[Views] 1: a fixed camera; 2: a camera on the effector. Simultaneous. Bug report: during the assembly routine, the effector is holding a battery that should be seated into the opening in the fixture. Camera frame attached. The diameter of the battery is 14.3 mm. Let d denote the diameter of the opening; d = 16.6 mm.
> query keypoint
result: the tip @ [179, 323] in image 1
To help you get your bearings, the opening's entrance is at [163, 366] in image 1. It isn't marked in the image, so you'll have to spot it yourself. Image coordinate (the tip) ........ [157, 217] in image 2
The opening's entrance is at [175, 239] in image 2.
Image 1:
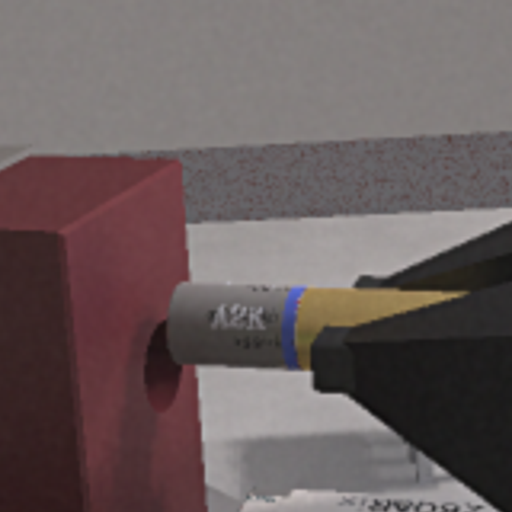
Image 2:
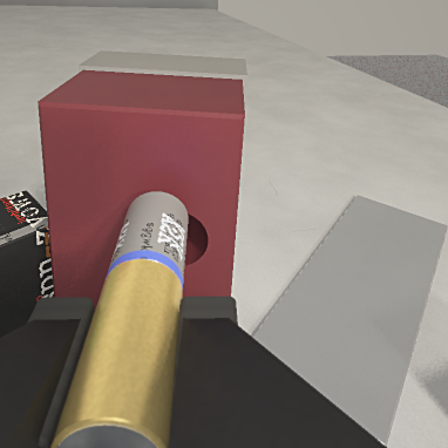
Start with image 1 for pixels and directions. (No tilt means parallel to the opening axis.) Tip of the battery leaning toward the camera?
Yes

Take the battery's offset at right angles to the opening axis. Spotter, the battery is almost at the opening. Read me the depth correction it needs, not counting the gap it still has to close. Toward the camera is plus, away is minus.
-7 mm

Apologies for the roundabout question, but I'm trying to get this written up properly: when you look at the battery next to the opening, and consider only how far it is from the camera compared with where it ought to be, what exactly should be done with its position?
Move it farther from the camera

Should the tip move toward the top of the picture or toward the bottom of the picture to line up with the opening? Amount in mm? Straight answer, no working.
down, 8 mm

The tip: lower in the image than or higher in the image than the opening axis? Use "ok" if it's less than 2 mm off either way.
higher
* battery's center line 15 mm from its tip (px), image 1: [262, 327]
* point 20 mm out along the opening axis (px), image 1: [269, 374]
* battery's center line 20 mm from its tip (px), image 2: [145, 279]
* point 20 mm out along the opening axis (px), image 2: [162, 300]
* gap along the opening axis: 5 mm
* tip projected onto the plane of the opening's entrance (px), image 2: [161, 204]
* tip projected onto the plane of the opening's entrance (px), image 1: [151, 321]
